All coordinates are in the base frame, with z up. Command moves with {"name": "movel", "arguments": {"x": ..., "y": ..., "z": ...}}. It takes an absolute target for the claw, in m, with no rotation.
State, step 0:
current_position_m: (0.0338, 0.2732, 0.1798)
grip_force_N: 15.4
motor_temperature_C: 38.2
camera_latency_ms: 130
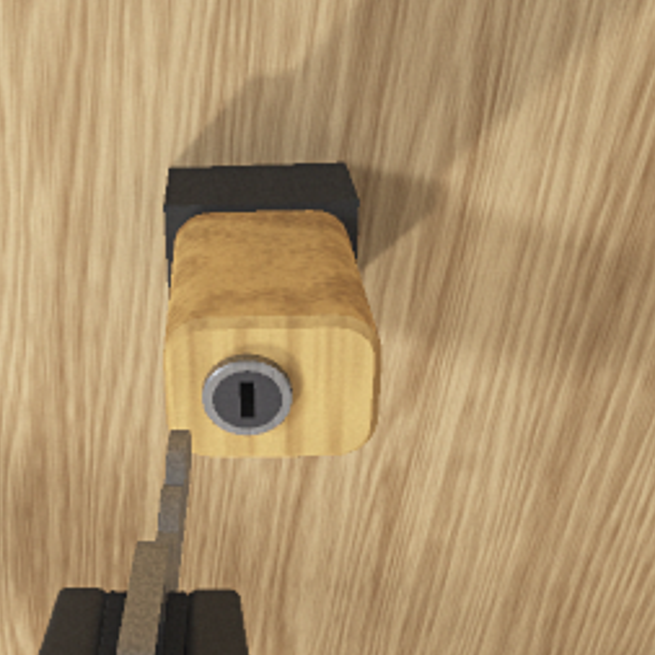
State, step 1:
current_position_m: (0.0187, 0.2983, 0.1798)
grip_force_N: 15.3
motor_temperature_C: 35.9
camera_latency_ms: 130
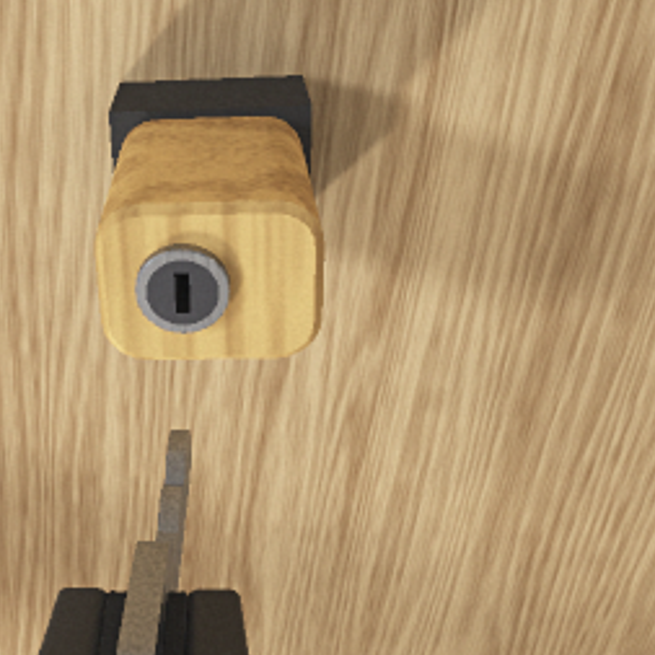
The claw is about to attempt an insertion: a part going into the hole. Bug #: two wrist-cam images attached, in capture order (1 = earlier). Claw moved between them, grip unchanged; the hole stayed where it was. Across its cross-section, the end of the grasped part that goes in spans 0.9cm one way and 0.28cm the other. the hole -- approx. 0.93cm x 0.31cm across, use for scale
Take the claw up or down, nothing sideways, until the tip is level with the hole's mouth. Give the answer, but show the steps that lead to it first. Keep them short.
Now at (0.0187, 0.2983, 0.1798)
Move by (0.0000, 0.0000, -0.0487)
x: 0.0187 + 0.0000 = 0.0187
y: 0.2983 + 0.0000 = 0.2983
z: 0.1798 - 0.0487 = 0.1311
Final answer: {"name": "movel", "arguments": {"x": 0.0187, "y": 0.2983, "z": 0.1311}}

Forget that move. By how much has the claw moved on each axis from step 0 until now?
(-0.0151, 0.0251, 0.0000)
